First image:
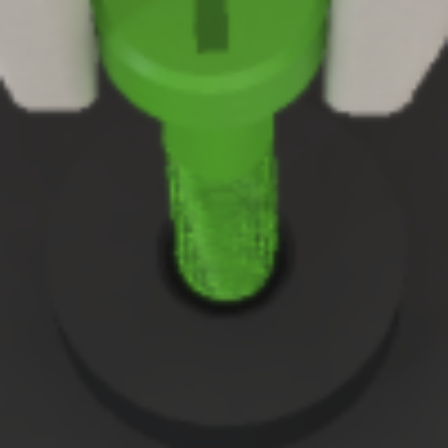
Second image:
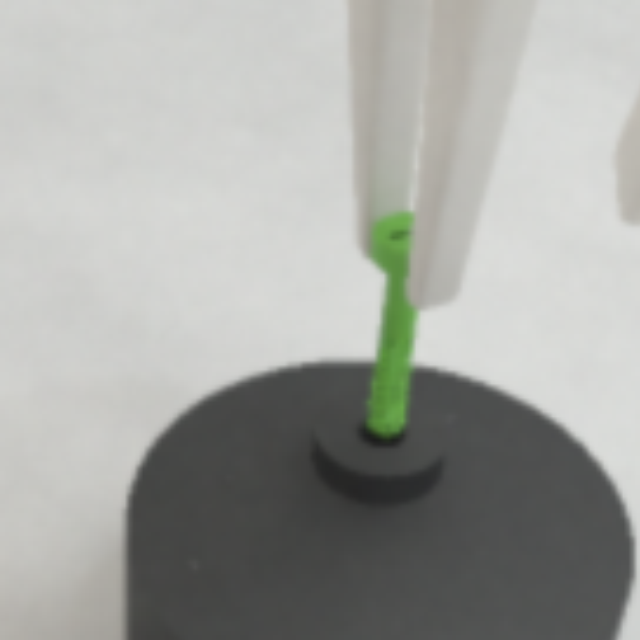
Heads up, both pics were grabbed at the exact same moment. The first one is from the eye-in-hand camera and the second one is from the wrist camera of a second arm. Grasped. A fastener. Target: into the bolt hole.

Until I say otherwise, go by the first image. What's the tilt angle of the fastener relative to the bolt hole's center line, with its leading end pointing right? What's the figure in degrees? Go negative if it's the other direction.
-0.1
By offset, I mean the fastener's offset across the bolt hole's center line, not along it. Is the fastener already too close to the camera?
Yes
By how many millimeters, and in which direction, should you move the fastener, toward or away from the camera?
0.7 mm away from the camera
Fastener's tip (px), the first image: (226, 256)
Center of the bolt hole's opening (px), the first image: (225, 252)
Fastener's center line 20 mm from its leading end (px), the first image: (218, 129)
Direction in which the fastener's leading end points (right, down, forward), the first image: [0.03, 0.30, 0.95]
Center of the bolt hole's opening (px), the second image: (381, 430)
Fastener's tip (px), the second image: (385, 423)
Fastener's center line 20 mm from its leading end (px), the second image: (398, 328)
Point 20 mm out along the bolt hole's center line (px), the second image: (393, 335)
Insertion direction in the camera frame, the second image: [-0.04, 0.76, 0.65]
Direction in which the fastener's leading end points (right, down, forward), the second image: [-0.04, 0.76, 0.65]
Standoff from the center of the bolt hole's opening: 1.2 mm
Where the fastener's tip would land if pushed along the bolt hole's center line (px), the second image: (384, 429)
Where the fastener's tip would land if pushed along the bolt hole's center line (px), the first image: (227, 263)
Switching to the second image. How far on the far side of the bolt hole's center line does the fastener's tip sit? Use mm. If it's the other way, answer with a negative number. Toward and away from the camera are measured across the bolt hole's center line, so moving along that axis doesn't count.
+0.5
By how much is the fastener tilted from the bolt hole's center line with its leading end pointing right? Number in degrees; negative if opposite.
0.0
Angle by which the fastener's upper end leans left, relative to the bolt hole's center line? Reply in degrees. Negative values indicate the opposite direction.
0.0
